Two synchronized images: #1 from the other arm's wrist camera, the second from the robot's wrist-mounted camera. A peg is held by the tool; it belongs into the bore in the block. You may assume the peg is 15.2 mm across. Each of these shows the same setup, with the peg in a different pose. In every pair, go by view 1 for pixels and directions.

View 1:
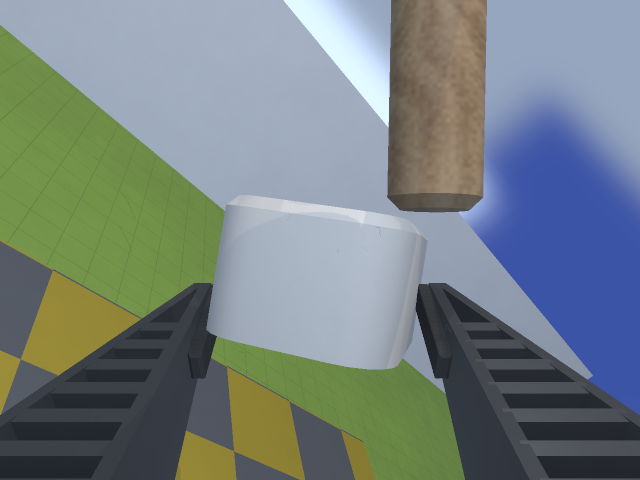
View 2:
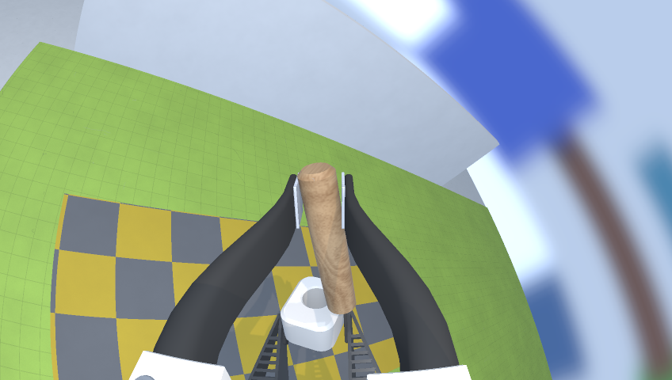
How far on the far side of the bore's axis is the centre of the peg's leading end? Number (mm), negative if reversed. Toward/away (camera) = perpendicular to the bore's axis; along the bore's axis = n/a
-6.5
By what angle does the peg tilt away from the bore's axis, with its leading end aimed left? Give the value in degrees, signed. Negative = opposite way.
-7.8
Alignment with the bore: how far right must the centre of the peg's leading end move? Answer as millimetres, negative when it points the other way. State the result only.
-15.5
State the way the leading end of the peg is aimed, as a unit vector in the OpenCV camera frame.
[-0.02, 1.00, -0.01]

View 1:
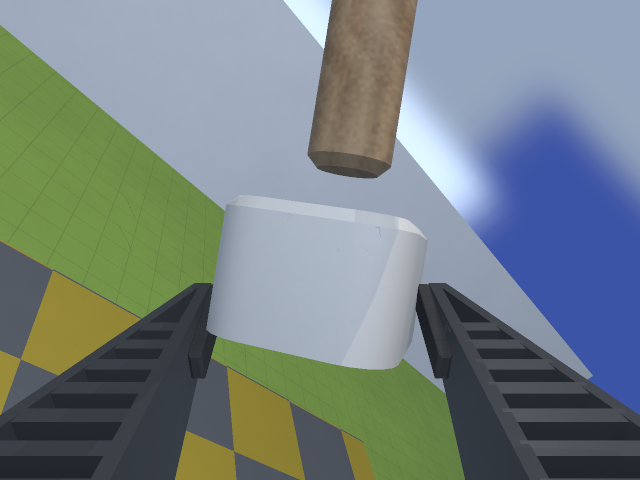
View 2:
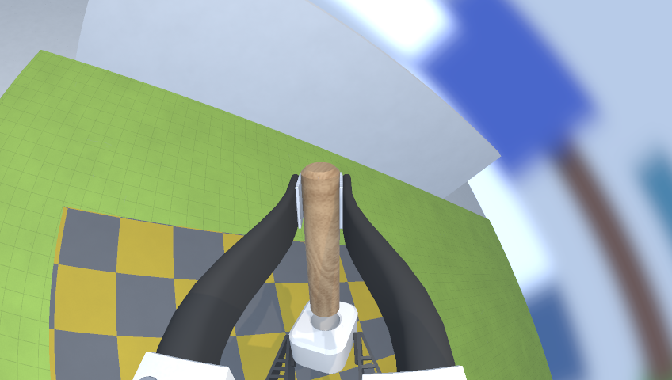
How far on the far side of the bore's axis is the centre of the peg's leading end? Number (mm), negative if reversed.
0.0
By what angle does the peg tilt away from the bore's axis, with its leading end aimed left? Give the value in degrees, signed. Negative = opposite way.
0.0
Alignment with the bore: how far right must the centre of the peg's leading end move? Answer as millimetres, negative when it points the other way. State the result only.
0.0
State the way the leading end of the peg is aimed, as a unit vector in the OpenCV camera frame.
[-0.16, 0.99, 0.00]

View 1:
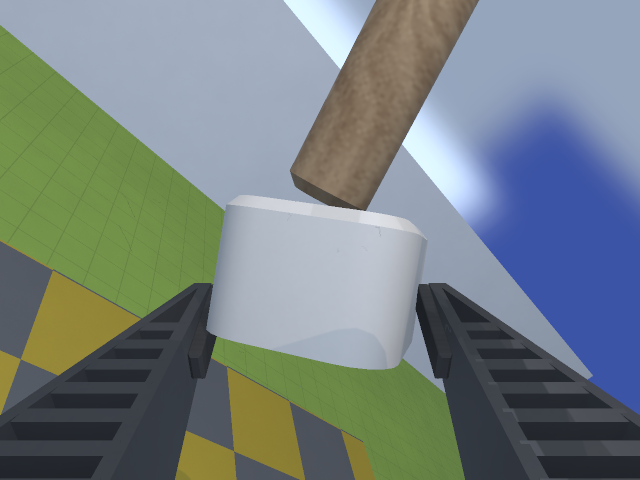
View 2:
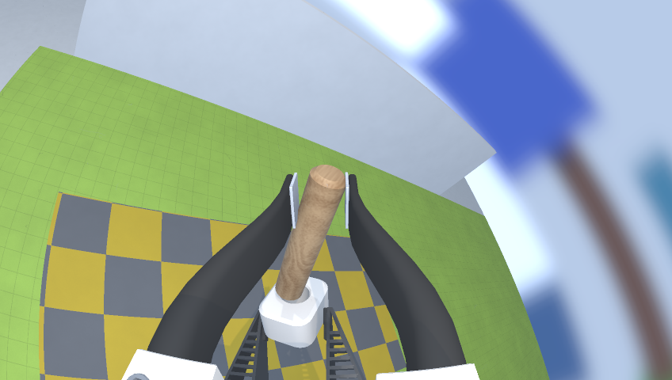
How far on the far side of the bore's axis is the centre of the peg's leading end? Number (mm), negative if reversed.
-1.4
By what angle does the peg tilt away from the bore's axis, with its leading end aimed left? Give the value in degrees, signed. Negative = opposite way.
+18.7
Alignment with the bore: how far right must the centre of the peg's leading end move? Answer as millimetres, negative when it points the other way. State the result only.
+3.5
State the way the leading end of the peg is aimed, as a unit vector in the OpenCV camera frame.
[-0.46, 0.88, 0.14]
